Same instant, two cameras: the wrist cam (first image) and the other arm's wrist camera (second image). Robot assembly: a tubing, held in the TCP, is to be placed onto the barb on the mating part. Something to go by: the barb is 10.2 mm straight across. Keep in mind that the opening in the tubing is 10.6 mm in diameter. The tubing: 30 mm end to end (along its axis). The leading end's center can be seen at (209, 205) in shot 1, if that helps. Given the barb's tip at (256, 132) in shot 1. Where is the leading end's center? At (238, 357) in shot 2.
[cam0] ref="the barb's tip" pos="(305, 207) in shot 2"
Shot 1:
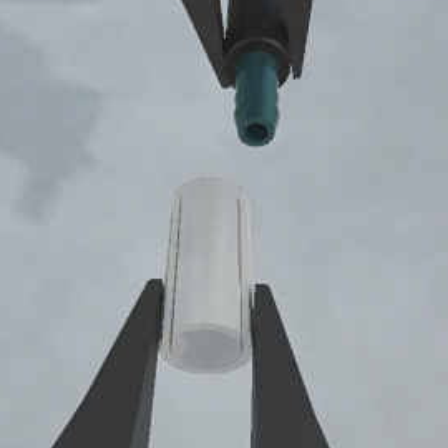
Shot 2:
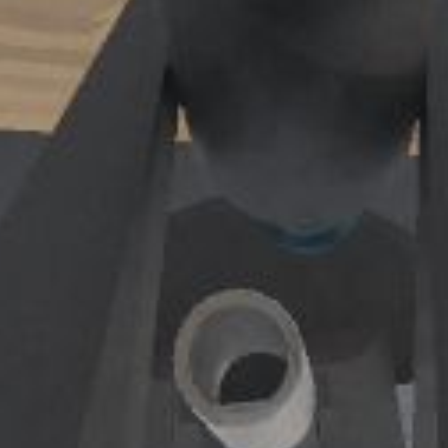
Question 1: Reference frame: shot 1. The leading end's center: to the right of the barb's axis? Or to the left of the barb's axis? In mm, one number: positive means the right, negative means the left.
-8.4
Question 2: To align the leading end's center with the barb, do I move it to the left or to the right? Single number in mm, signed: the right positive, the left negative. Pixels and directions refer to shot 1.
8.4
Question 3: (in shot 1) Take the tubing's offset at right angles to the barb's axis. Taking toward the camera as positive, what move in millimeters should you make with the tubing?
-6.8 mm
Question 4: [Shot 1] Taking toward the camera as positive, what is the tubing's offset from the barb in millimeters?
6.8 mm
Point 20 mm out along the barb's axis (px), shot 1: (255, 197)
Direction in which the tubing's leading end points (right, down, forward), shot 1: [0.05, -0.74, 0.68]
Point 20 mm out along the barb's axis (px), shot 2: (308, 260)
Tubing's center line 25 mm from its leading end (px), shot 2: (257, 391)
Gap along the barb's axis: 29.5 mm
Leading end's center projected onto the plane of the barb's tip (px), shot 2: (218, 297)
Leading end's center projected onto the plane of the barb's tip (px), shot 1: (217, 105)
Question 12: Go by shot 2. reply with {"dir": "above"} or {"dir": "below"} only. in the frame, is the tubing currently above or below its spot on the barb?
{"dir": "below"}
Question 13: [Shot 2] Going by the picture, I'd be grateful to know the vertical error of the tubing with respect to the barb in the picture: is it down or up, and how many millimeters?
Down, 7.6 mm
